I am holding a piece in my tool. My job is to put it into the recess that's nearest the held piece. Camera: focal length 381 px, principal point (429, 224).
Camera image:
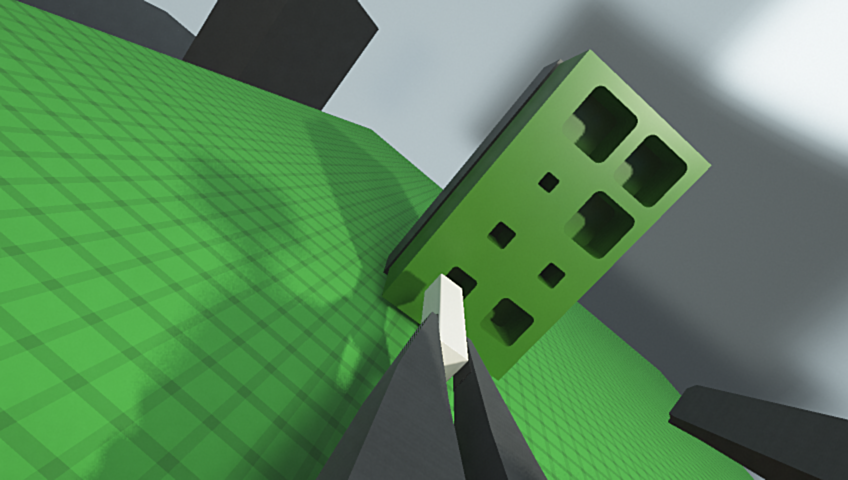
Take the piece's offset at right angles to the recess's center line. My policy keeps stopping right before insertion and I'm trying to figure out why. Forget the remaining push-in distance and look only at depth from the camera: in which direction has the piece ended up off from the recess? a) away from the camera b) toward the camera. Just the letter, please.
b

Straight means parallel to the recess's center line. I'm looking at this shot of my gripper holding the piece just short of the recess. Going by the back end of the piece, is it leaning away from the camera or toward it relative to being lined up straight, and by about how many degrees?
Away from the camera, 3°

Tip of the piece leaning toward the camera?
Yes

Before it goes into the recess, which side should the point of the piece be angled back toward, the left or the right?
It should be angled back toward the left.

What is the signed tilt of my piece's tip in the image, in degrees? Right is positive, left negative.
2°

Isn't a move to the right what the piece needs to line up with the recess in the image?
Yes

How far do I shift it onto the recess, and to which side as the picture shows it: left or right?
9 mm to the right
